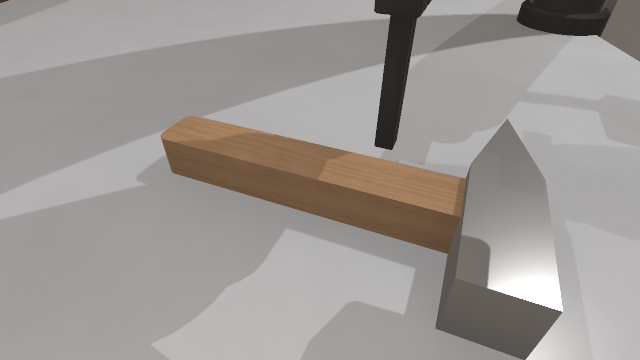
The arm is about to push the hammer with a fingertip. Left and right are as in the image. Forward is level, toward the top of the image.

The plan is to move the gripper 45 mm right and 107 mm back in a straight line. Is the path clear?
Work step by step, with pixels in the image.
Path of the gripper's tip: [385, 143] to [587, 340]
Height above the table: 15 mm to 15 mm
After 27 mm, a finger hits the hammer at [424, 169].
Answer: No
